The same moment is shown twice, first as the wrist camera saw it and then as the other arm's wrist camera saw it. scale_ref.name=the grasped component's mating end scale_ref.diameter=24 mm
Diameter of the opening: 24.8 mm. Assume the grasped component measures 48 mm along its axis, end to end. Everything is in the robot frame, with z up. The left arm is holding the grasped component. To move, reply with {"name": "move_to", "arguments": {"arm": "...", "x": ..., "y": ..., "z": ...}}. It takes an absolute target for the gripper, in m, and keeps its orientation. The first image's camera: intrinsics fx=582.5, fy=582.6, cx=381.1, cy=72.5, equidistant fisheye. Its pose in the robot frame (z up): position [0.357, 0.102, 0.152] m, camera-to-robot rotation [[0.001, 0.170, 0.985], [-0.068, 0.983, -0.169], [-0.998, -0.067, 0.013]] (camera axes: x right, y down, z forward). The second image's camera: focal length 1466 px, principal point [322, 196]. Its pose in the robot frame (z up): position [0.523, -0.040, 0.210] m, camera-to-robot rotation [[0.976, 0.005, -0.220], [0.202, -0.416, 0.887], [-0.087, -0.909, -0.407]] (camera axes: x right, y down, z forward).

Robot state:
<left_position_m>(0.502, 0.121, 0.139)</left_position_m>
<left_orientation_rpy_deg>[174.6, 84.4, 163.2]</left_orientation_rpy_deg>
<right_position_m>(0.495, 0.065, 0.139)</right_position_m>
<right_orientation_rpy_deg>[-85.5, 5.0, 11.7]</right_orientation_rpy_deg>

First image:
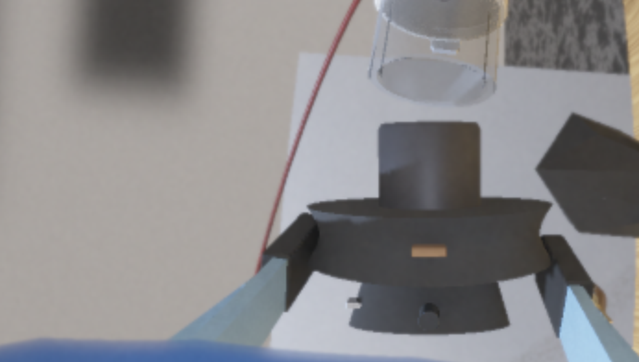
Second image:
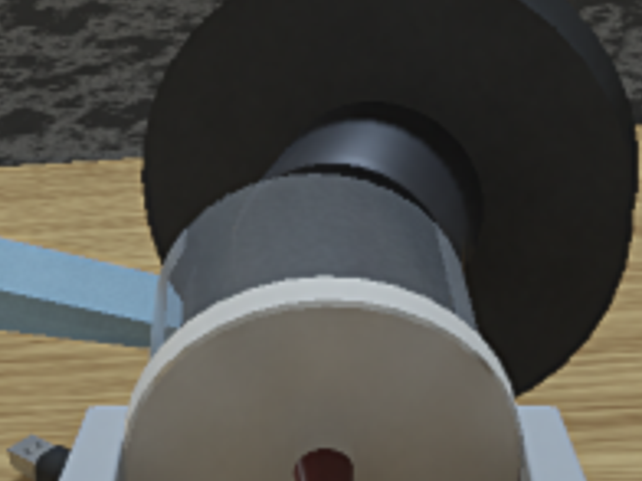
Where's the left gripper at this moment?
(0.502, 0.121, 0.139)
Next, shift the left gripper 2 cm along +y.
{"name": "move_to", "arguments": {"arm": "left", "x": 0.502, "y": 0.141, "z": 0.139}}
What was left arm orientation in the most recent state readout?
[174.6, 84.4, 163.2]
